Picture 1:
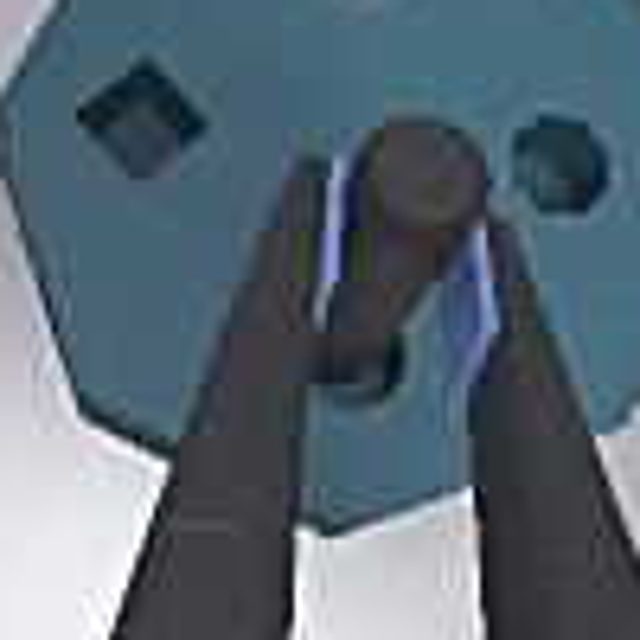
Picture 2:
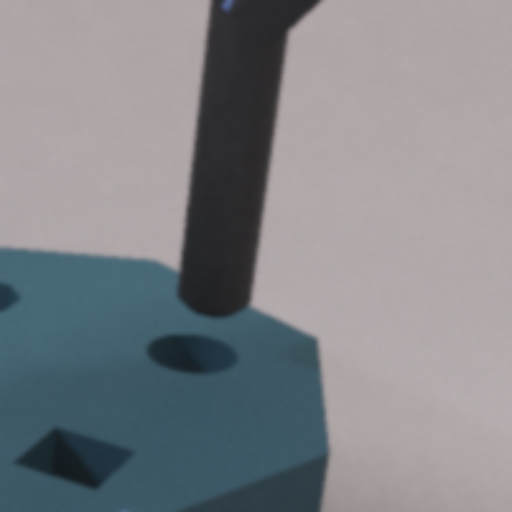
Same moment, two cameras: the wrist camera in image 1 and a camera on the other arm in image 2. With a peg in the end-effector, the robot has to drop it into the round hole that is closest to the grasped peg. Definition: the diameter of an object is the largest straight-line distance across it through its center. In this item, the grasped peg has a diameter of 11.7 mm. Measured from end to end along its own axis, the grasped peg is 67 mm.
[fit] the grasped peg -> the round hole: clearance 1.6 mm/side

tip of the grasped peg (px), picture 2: (212, 305)
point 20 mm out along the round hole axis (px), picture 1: (379, 323)
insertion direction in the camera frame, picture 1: [-0.19, 0.32, 0.93]
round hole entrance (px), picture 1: (351, 354)
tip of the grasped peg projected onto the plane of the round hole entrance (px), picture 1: (318, 357)
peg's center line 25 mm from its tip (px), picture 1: (357, 295)
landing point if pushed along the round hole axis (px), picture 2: (205, 364)
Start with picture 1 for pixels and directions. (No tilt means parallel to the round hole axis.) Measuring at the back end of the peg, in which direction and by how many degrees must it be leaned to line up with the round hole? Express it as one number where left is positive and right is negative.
-2°
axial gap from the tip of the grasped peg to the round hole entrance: 10.5 mm
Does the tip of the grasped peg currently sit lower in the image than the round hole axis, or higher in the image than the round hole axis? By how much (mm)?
lower, 0.6 mm
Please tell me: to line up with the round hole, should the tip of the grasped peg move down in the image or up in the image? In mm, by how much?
up, 0.6 mm
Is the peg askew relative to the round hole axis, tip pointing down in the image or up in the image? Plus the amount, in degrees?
down, 1°
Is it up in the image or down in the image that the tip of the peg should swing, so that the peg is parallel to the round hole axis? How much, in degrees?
up, 1°
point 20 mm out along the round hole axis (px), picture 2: (204, 240)
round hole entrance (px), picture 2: (192, 353)
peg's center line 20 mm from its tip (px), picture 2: (227, 189)
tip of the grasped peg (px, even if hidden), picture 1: (330, 342)
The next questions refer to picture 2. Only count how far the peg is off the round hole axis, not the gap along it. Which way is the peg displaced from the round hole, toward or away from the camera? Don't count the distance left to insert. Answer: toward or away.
toward
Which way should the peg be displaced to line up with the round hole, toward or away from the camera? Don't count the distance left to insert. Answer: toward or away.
away
